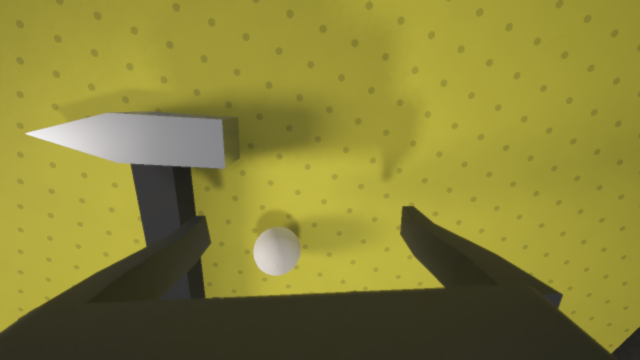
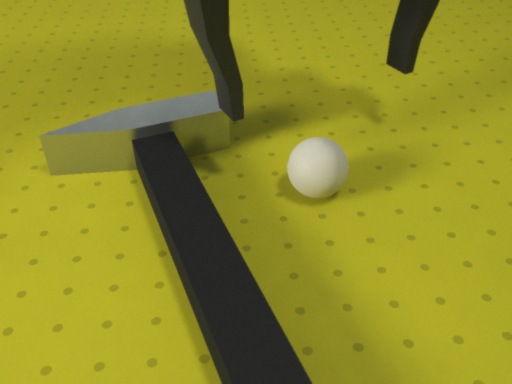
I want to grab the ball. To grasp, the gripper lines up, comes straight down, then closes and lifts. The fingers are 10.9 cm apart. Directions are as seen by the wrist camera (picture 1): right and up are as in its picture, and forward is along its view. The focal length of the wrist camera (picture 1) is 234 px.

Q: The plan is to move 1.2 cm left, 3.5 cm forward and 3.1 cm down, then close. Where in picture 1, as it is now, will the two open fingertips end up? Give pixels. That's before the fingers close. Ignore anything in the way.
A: (215, 262) and (367, 255)

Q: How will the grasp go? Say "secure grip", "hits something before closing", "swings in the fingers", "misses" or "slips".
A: secure grip

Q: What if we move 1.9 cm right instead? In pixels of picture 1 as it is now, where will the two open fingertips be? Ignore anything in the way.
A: (242, 229) and (434, 220)

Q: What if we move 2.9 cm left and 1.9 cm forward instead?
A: (177, 223) and (346, 215)

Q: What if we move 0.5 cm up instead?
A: (208, 221) and (400, 212)

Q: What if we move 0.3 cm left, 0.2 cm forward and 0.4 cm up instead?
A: (204, 222) and (394, 213)

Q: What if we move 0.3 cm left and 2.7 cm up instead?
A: (202, 181) and (395, 172)
